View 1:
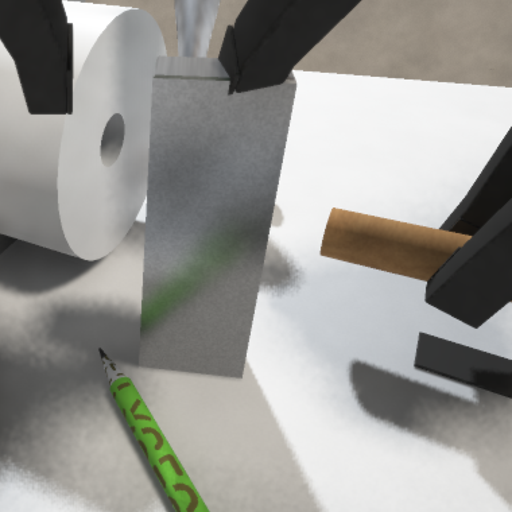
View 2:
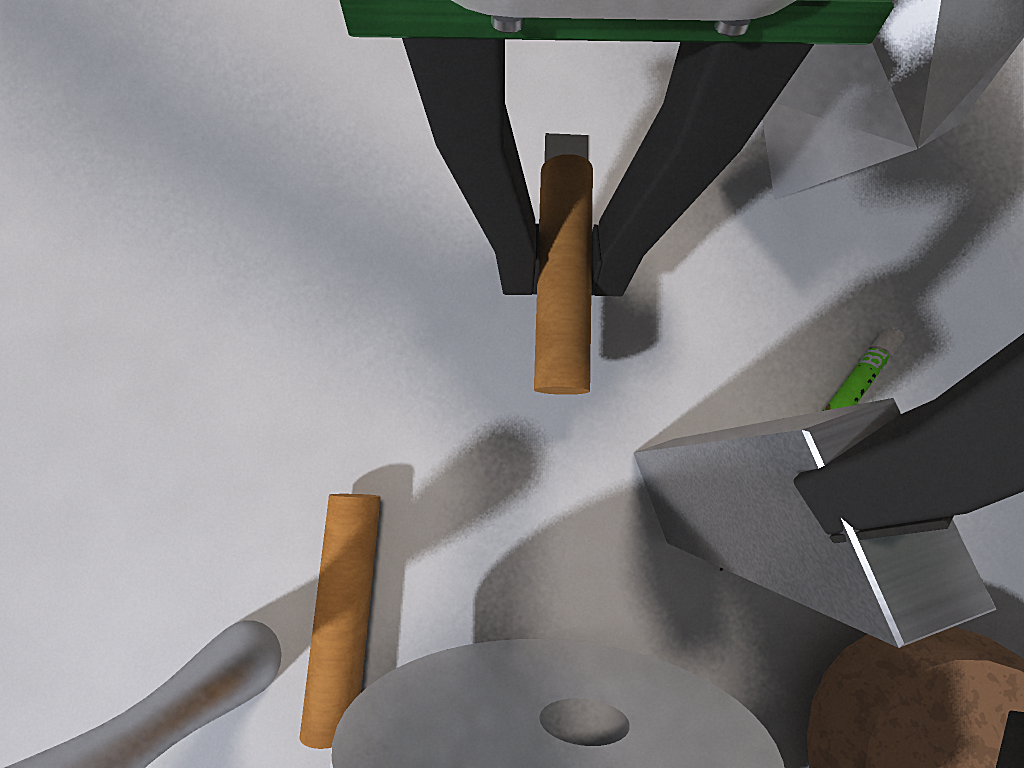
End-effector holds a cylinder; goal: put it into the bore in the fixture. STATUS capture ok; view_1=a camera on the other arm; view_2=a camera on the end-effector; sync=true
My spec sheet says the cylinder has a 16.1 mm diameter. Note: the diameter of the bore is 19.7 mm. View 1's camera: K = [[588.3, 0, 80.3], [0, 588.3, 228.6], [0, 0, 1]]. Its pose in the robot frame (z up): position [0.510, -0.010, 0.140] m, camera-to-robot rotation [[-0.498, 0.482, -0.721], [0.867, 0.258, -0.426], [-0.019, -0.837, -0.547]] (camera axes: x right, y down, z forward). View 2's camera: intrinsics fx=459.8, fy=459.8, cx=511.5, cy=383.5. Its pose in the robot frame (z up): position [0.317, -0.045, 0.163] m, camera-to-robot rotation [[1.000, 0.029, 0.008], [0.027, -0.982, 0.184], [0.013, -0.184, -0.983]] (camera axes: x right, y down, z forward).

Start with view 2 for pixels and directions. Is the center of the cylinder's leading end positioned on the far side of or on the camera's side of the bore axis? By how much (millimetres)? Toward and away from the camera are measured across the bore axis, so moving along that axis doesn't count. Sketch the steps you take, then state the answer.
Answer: View 2: leading end at [561, 390], bore at [583, 719]
View 1: leading end at [326, 231], bore at [112, 140]
Let g be the gap along the axis, d the offset away from view 2's camera, and s the offset to the right in view 2
s ≈ -4.5 mm
In view 2 it looks 76.6 mm out along the axis: 0.9 g + 0.43 d + 0.01 s = 76.6
In view 1 it looks 14.5 mm across the axis (down is positive): 0.94 d + 0.33 s = 14.5
Solving: g = 77.0 mm, d = 17.0 mm
So: 17.0 mm to the far side
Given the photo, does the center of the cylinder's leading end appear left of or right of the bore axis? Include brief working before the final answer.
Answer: Leading end at [561, 390], bore at [583, 719]
Gap along the axis ≈ 76.7 mm
Pushed straight in, it lands at [564, 683]
Its miss has a component of 19.2 px left
Scale that way ≈ 4.22 px/mm
Offset = 19.2 / 4.22 = 4.5 mm
So: left
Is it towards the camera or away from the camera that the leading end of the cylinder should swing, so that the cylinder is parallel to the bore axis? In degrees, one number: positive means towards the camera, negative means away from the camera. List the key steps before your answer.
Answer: If it were straight, the cylinder would be seen about 100° from end-on
It's seen about 98° from end-on
Its tail end leans 100 - 98 = 2° towards the camera, so its leading end points away from the camera
So: 2
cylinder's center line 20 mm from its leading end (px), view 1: [394, 246]
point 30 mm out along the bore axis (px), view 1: [192, 157]
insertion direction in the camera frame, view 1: [-0.87, -0.25, 0.41]
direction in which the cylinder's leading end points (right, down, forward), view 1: [-0.86, -0.24, 0.45]
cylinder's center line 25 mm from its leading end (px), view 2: [563, 307]
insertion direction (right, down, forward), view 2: [-0.01, 0.98, -0.18]
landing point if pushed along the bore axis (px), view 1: [114, 180]
